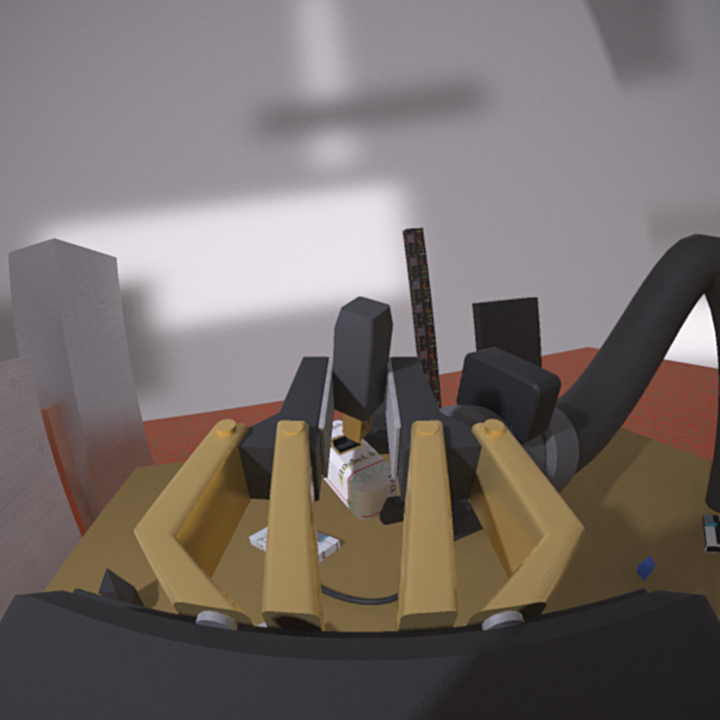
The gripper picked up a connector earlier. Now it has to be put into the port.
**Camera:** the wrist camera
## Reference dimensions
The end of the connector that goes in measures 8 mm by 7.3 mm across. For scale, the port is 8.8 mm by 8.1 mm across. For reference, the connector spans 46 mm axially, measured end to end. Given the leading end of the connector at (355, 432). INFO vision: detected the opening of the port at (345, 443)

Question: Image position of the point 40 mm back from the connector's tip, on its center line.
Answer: (364, 326)
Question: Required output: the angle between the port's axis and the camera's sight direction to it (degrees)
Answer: 52°
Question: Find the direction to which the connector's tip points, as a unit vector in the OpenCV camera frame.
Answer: [-0.06, 0.83, 0.55]
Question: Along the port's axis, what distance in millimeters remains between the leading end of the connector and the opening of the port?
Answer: 8.3 mm
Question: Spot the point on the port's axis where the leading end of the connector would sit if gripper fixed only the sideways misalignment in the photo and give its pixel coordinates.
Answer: (344, 424)
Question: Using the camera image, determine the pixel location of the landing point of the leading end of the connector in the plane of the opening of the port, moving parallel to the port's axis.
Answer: (355, 451)
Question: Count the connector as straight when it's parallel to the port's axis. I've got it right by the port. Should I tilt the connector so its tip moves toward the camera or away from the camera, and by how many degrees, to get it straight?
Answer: Tip toward the camera, 7°
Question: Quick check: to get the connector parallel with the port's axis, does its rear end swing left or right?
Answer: left
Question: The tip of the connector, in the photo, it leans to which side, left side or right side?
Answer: left
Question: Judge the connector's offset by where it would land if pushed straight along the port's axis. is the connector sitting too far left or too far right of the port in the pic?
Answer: too far right
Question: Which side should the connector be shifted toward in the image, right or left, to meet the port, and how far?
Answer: Left, 3.7 mm
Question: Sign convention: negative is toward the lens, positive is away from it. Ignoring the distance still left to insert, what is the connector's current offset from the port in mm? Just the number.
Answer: -4.7
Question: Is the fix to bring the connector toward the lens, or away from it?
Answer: Away from the lens, 4.7 mm.
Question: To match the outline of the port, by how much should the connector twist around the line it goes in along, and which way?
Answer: Clockwise, 28°.
